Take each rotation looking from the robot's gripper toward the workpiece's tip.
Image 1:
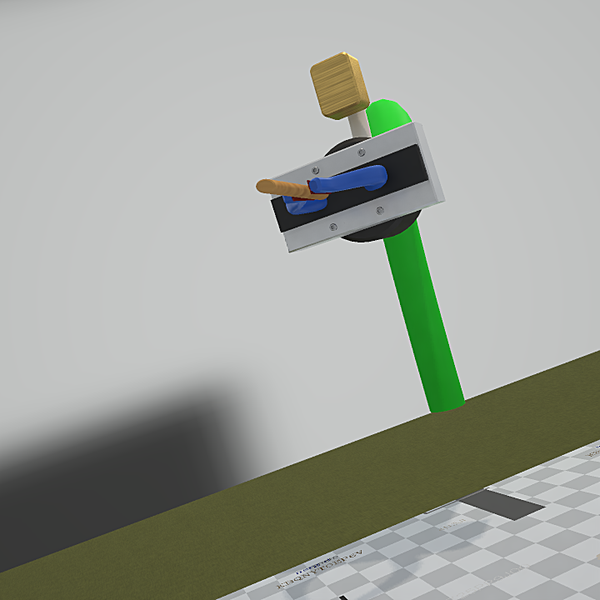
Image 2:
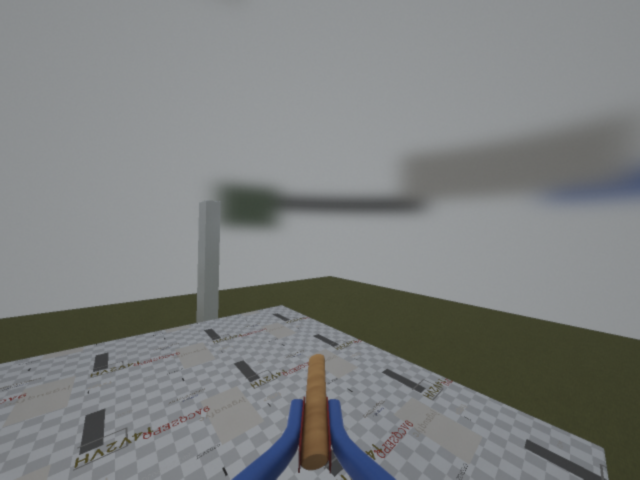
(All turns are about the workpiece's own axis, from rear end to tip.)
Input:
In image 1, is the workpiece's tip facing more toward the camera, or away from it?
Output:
toward
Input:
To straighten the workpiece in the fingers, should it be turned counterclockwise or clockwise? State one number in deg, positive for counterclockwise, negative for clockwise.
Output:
-18.9
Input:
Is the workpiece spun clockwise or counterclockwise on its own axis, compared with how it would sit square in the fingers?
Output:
counterclockwise
